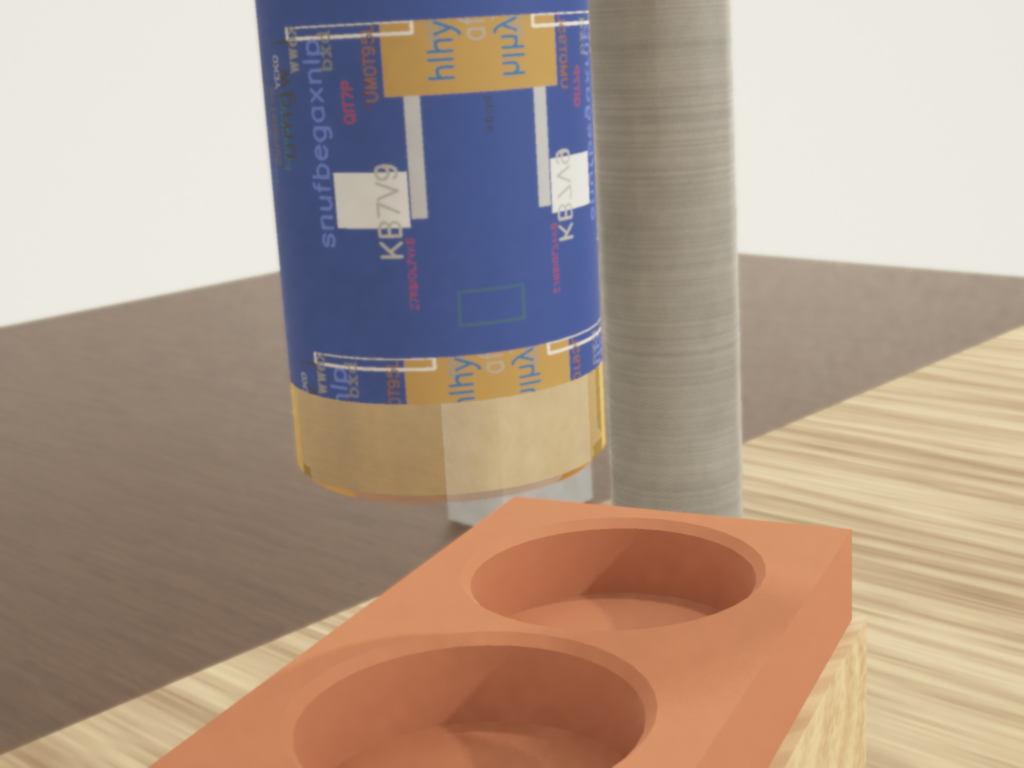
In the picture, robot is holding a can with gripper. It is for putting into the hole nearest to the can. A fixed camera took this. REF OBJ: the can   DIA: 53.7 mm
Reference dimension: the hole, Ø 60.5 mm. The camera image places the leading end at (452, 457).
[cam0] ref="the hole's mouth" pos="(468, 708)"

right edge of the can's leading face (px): (592, 447)
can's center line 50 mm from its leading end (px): (433, 170)
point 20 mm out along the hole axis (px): (461, 599)
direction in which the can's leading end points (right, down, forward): [0.05, 0.97, 0.24]
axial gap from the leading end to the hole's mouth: 40 mm
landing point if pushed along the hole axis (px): (466, 669)
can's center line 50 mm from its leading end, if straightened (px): (433, 170)
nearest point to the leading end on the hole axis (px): (454, 484)

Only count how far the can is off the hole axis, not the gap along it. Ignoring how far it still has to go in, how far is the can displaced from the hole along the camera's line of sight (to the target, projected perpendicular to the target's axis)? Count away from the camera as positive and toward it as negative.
+16 mm

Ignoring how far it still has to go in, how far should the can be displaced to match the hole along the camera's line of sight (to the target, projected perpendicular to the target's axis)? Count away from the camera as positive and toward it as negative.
-16 mm
